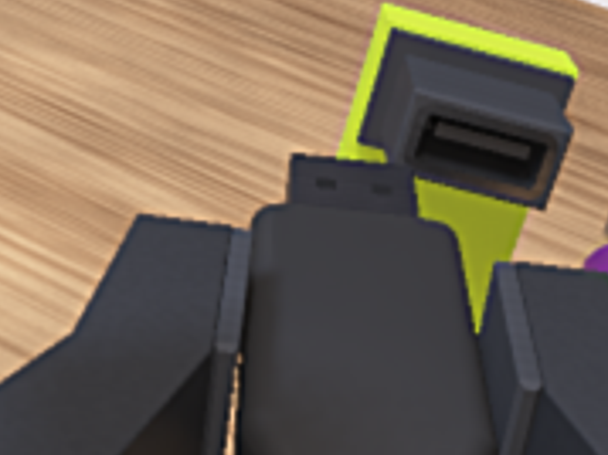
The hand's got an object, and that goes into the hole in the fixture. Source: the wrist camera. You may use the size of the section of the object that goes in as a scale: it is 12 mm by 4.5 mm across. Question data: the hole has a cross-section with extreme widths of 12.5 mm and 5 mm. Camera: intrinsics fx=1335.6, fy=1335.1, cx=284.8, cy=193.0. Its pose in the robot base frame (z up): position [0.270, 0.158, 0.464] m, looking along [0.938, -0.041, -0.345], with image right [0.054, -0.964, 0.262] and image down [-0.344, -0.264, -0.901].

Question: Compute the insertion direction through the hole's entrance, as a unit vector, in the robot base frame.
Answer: [1.00, 0.04, 0.00]
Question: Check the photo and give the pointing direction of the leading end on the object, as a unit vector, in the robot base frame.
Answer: [0.99, 0.08, 0.15]
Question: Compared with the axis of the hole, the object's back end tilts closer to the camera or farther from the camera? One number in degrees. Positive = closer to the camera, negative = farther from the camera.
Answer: -9
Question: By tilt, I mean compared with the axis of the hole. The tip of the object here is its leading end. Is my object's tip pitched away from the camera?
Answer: No.
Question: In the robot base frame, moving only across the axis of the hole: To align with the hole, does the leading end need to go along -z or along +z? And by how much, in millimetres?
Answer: 5.2 mm +z
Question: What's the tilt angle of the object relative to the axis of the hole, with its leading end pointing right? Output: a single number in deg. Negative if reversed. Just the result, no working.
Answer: +2
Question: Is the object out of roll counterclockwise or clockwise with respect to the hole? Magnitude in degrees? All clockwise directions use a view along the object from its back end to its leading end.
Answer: 8° counterclockwise
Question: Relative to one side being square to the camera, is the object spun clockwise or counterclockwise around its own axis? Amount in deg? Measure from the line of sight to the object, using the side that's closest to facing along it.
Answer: 11° clockwise
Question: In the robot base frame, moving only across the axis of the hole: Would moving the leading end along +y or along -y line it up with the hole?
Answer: -y
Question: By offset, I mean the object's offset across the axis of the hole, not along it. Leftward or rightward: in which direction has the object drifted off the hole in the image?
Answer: Leftward
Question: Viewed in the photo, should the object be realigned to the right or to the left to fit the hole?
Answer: Right
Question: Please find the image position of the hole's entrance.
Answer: (481, 151)
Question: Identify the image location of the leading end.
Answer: (348, 177)
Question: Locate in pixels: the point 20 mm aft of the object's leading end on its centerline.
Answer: (355, 292)
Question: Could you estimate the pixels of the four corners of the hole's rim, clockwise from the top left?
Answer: (427, 112), (549, 144), (532, 190), (412, 159)
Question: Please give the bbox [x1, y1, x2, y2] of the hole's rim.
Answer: [412, 112, 549, 190]
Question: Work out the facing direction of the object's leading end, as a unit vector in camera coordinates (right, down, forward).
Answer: [0.01, -0.50, 0.87]
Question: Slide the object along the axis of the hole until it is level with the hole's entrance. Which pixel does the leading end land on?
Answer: (348, 168)
